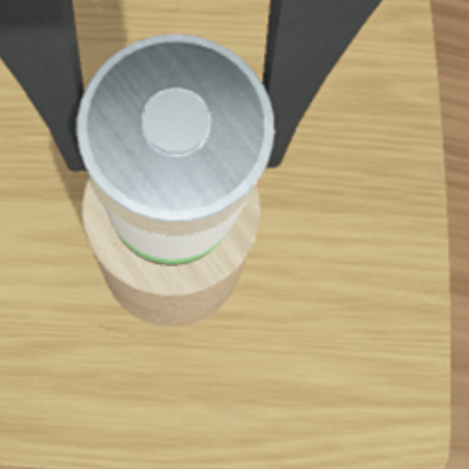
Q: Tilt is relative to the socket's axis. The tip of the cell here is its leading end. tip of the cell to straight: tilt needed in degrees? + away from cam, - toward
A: -7°
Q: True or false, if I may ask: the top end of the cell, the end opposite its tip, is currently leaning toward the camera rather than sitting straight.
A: True
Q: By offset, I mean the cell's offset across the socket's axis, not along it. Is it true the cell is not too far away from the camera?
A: Yes
